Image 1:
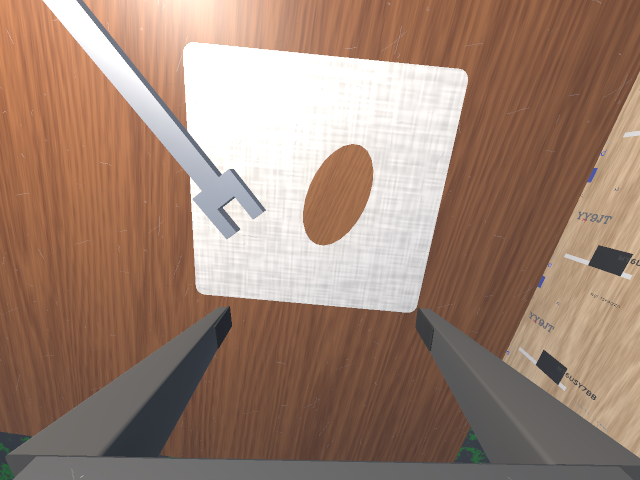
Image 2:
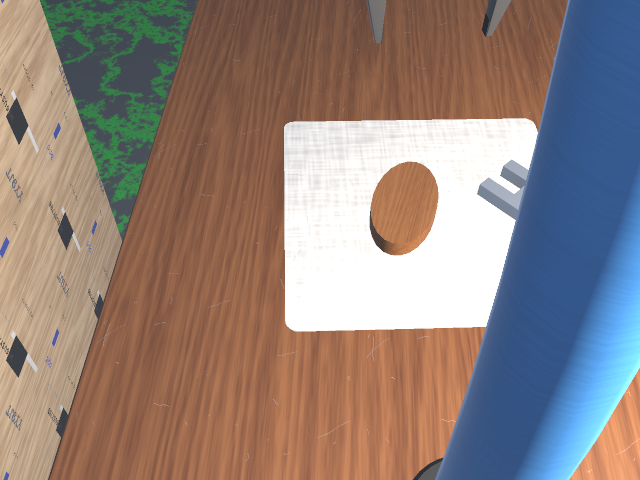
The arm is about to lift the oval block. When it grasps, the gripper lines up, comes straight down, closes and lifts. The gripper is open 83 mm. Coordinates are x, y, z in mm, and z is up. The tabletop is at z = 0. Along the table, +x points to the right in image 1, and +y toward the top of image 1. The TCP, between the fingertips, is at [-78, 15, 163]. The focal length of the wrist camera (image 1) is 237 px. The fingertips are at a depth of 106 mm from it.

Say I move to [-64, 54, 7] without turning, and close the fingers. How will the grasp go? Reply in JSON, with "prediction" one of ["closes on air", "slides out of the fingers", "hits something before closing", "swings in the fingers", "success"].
{"prediction": "success"}

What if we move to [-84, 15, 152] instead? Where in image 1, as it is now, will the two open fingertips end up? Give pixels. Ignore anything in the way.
[226, 304] and [395, 305]

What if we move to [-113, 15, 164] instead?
[153, 316] and [338, 318]
